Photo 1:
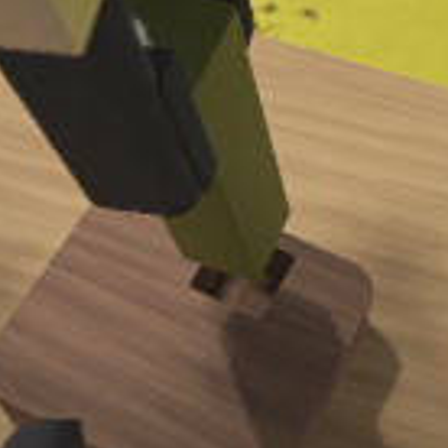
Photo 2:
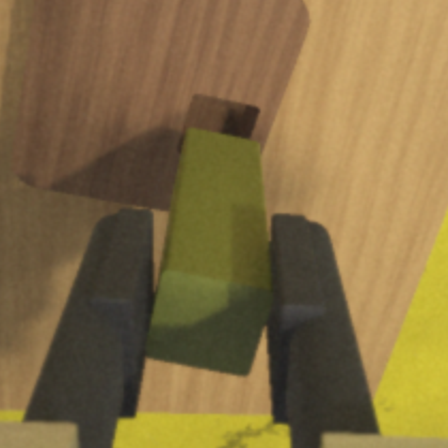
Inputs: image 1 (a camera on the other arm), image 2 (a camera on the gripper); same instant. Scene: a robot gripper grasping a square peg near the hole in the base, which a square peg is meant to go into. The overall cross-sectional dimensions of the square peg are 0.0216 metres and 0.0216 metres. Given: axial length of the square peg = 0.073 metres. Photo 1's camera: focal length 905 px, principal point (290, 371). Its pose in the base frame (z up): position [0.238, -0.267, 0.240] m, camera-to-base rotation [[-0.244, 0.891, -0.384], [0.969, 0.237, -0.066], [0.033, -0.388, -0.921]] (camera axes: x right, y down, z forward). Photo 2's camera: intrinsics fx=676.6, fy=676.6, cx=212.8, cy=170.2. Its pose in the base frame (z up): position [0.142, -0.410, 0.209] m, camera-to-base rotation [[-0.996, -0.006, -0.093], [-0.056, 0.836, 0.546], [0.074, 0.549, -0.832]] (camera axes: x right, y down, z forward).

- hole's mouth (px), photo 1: (243, 271)
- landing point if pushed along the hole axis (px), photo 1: (238, 278)
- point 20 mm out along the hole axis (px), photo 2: (223, 163)
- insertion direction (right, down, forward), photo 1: [-0.03, 0.39, 0.92]
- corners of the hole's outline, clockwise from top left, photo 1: (226, 224), (297, 256), (260, 320), (187, 286)

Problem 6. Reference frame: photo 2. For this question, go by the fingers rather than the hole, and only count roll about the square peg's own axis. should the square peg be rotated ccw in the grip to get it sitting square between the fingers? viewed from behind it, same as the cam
yes

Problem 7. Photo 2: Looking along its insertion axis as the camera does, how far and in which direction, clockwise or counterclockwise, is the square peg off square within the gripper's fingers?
It's 11° clockwise off square in the fingers.

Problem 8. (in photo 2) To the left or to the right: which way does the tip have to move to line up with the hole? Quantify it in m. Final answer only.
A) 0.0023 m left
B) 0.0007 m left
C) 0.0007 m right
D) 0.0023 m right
D

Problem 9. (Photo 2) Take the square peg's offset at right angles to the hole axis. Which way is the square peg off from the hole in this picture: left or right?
left

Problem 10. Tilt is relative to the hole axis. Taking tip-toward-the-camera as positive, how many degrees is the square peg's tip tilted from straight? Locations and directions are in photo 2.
-9 degrees

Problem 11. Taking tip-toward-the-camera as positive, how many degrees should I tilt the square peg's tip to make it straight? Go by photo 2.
9 degrees

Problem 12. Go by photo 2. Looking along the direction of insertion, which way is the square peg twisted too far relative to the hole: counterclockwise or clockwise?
counterclockwise

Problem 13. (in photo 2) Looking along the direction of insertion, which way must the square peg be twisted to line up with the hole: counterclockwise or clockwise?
clockwise
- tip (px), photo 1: (236, 233)
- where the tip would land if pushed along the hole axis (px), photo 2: (210, 128)
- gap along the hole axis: 0.0234 m
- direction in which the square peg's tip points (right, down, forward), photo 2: [0.03, -0.42, 0.91]
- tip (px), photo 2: (215, 168)
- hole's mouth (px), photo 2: (217, 130)
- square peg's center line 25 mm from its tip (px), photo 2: (213, 208)

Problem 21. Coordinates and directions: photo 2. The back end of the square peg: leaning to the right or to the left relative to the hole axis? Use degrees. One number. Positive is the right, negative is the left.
-5

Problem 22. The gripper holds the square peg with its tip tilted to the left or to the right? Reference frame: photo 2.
The tip is tilted to the right.
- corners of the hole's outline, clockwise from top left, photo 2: (193, 92), (261, 107), (240, 165), (175, 152)
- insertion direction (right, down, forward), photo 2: [-0.07, -0.55, 0.83]
